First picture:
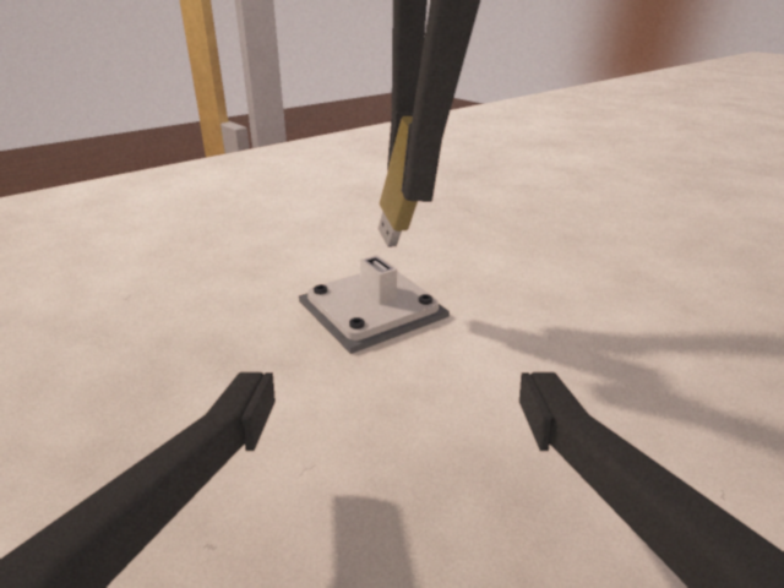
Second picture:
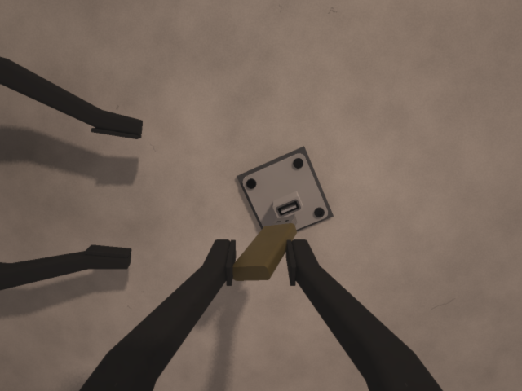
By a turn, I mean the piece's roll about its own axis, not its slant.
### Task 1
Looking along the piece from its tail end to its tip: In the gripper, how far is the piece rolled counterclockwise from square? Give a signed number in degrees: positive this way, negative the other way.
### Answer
18
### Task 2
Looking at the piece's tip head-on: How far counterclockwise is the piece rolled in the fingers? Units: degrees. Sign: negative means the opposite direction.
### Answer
-18
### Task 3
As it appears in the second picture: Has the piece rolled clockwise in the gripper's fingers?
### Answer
No
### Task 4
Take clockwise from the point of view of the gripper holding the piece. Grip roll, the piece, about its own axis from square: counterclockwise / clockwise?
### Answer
Counterclockwise
